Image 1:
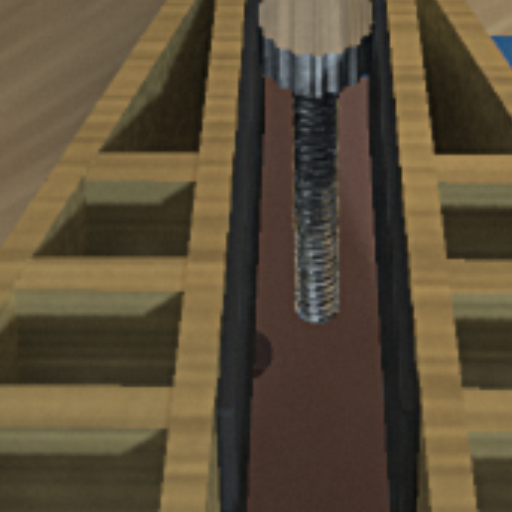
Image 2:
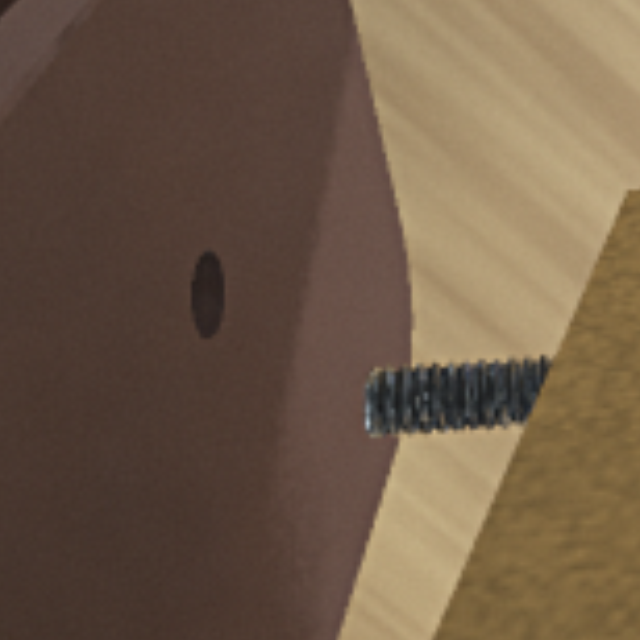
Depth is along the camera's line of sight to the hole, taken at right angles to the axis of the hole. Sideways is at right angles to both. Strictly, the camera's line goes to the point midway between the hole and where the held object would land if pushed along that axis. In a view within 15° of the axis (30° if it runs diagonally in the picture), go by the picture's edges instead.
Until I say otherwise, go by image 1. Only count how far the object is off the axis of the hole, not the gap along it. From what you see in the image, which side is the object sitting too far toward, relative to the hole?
The right
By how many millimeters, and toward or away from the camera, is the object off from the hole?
3.1 mm toward the camera.
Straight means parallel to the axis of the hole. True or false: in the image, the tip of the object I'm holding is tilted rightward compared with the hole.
False
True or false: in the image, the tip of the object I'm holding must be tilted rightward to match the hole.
True
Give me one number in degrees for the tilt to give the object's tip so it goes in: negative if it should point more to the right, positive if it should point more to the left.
-2.4°
